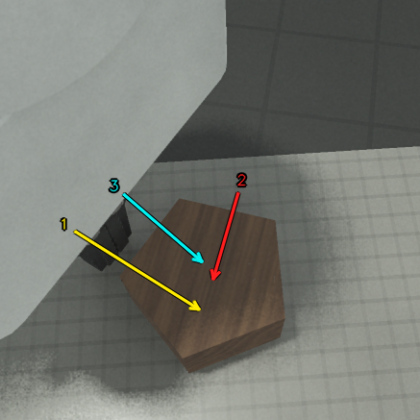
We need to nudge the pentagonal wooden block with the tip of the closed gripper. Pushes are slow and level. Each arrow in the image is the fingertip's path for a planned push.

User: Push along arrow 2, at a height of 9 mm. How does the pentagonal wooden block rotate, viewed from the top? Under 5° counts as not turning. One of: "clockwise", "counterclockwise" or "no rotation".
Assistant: no rotation
